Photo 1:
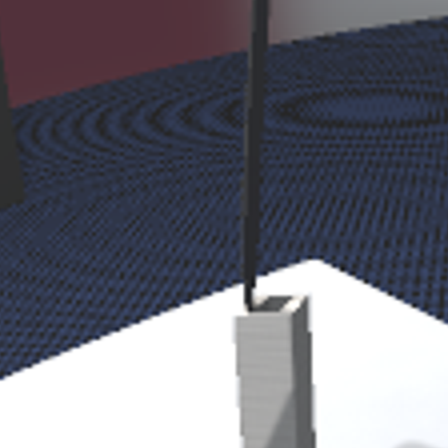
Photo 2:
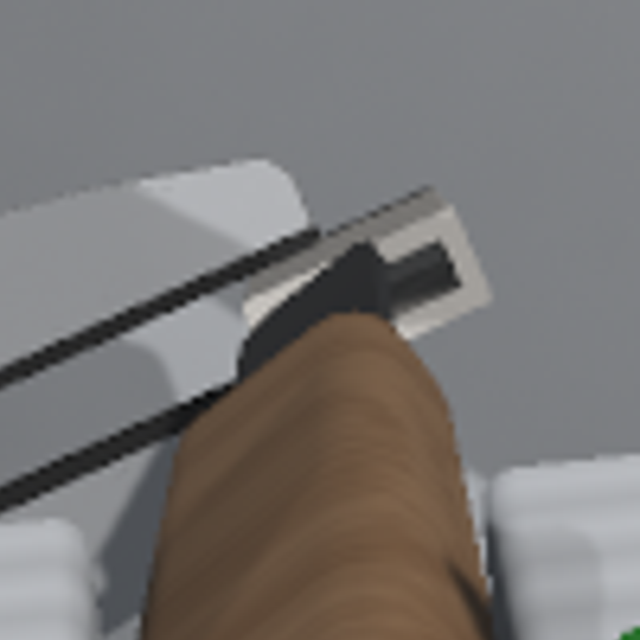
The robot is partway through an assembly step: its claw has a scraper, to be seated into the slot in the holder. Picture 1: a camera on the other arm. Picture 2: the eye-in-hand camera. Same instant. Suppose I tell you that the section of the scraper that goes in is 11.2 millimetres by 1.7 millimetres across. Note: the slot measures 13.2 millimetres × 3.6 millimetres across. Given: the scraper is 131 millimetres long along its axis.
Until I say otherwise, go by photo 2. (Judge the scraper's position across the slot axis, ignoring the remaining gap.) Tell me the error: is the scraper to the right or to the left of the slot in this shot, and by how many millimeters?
To the left, 3.8 millimeters
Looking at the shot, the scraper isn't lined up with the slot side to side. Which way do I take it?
Right
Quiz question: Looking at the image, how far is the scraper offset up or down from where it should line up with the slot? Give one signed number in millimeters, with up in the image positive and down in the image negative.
+1.2 mm
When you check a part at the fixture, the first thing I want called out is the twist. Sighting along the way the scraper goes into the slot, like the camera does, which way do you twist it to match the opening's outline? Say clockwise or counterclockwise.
clockwise
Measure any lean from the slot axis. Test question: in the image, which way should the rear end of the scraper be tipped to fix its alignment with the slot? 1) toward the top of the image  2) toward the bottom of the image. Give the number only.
1
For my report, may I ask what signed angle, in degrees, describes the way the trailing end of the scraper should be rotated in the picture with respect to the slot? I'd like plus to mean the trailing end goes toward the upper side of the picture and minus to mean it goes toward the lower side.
+5°
